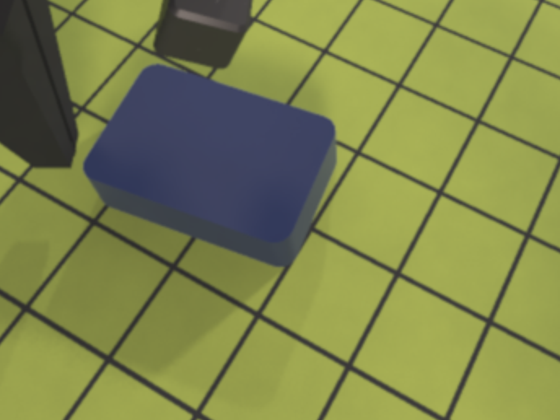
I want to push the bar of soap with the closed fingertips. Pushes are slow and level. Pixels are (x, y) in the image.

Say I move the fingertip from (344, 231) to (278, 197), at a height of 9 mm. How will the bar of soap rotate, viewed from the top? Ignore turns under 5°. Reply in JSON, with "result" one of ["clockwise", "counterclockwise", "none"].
{"result": "none"}
